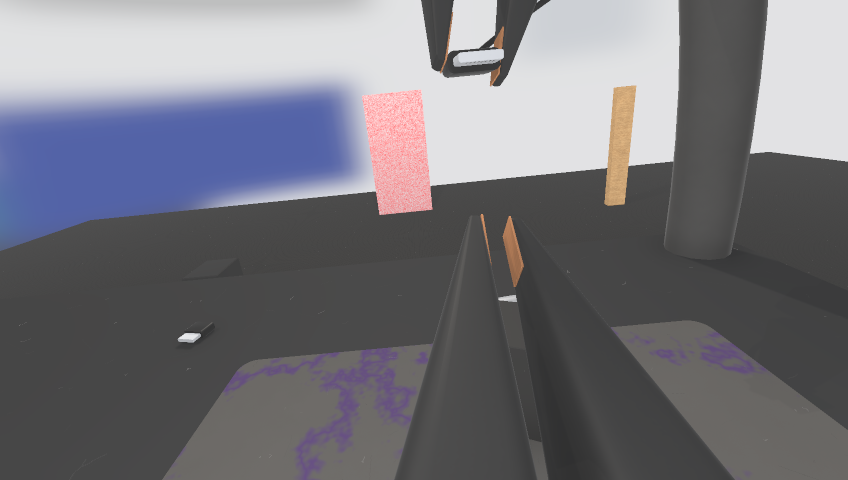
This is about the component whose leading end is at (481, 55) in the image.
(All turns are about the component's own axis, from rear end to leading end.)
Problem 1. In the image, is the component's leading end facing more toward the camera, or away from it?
Toward
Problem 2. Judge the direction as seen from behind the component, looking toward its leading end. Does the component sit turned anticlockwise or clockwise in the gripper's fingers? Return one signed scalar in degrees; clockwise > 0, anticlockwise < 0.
18
